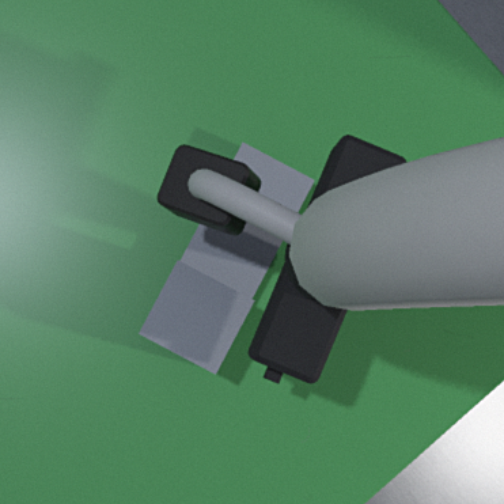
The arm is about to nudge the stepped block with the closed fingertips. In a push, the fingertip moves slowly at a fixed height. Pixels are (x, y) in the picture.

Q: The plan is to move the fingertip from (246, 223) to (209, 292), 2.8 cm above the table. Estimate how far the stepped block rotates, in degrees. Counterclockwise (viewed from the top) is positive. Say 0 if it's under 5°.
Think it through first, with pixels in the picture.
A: In the picture, it goes mostly down.
The center of mass is at (212, 286).
The push's line passes through the center of mass.
Pushing down, through the center of mass, slides it with almost no turn.
Answer: 0
